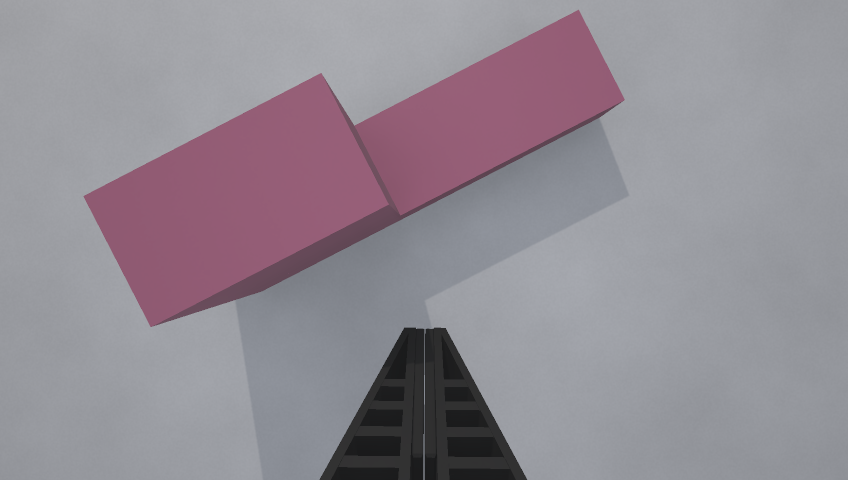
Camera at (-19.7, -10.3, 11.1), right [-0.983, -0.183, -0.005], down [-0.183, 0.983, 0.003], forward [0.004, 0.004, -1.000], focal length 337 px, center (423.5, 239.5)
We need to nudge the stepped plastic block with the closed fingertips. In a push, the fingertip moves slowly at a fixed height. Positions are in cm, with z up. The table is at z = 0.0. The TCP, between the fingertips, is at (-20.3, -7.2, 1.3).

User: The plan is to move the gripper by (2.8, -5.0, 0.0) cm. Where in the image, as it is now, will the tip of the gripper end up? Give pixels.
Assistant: (361, 160)

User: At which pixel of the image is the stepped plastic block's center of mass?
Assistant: (351, 180)

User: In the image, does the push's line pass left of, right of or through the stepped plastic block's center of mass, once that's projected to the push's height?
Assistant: Right of it

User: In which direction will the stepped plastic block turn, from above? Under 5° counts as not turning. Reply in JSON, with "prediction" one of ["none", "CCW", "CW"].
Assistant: {"prediction": "CCW"}
